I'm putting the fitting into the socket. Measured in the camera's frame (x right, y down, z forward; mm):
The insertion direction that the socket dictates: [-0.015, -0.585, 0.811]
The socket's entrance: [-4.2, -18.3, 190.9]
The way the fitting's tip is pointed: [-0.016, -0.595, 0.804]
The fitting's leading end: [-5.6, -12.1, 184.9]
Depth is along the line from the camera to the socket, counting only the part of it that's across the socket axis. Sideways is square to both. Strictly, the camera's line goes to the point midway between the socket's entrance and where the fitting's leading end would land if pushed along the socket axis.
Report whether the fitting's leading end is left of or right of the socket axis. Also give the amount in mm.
1.5 mm left
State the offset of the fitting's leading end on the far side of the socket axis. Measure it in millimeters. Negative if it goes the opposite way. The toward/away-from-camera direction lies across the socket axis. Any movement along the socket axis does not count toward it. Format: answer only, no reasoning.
1.6
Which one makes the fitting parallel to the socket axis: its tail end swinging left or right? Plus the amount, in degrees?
0.0°
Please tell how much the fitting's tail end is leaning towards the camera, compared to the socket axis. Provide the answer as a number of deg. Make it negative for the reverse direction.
-0.7
